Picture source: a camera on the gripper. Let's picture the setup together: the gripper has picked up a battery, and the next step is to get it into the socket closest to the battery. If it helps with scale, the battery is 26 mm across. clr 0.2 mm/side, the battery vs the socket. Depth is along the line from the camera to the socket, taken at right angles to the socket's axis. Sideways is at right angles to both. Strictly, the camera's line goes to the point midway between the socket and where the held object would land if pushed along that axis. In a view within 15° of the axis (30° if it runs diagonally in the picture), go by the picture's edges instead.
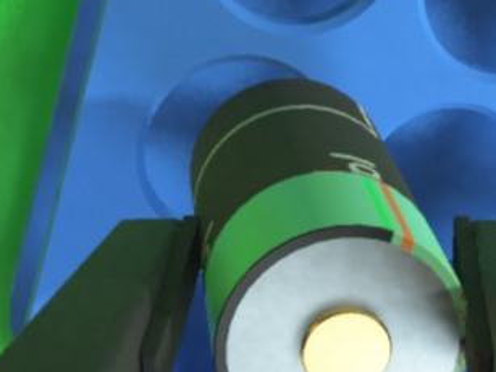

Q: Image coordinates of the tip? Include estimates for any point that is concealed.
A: (288, 170)

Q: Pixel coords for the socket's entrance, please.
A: (240, 154)

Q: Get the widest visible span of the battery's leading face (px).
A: 195 px

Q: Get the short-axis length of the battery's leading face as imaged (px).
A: 180 px

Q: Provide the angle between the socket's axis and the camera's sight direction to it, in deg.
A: 21.7°

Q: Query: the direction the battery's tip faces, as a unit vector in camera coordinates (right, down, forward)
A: [-0.19, -0.34, 0.92]

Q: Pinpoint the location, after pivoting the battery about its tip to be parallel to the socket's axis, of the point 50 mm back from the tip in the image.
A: (391, 339)

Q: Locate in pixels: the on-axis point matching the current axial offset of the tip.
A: (255, 183)

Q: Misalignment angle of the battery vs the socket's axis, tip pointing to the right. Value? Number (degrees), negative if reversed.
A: 5.0

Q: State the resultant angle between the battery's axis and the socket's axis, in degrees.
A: 5.4°
